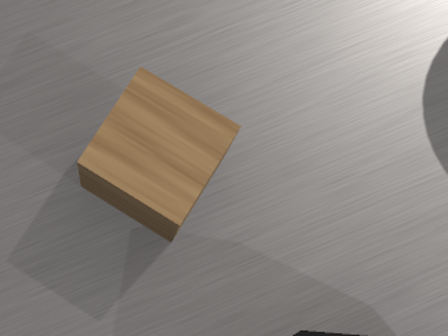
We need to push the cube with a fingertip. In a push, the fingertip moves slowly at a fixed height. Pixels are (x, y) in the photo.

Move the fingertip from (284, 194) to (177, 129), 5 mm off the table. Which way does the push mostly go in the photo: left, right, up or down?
left

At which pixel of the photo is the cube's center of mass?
(156, 158)

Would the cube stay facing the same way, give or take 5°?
No.
